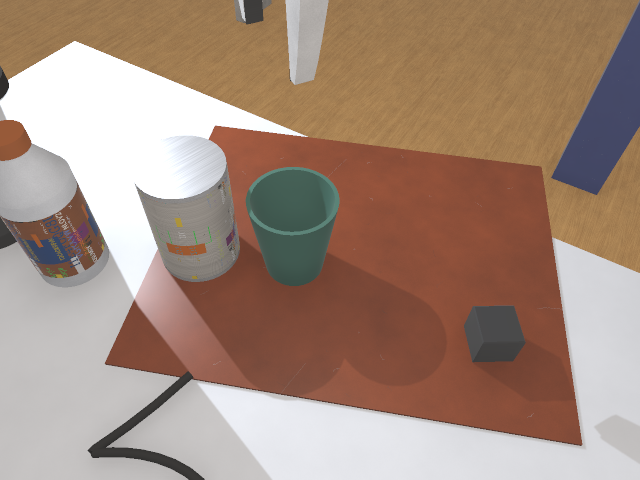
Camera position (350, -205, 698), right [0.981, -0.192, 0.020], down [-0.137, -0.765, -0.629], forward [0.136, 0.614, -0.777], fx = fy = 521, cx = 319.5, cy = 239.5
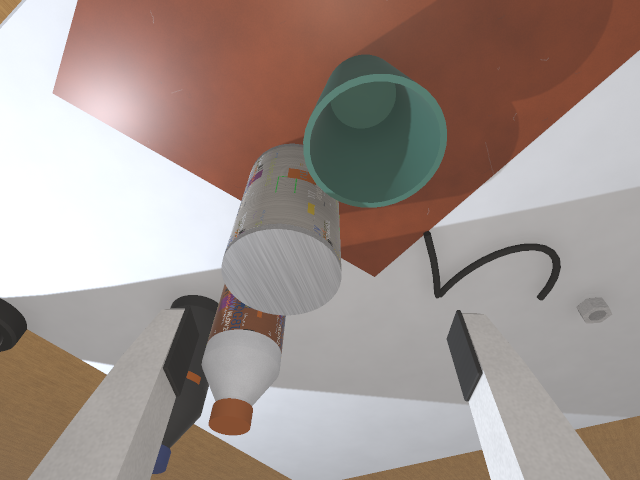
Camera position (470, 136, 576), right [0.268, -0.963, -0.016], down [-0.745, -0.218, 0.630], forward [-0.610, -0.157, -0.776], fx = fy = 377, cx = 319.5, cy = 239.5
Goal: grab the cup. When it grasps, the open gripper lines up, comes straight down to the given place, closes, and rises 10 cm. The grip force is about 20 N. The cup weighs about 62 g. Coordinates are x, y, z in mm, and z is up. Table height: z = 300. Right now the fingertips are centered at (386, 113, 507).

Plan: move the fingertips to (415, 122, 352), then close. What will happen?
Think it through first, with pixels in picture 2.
Open fingertips: (258, 65) and (391, 66)
Their height above the table: 52 mm
Way in: a finger hits the cup at (403, 78).
Answer: A finger hits the cup on the way in.
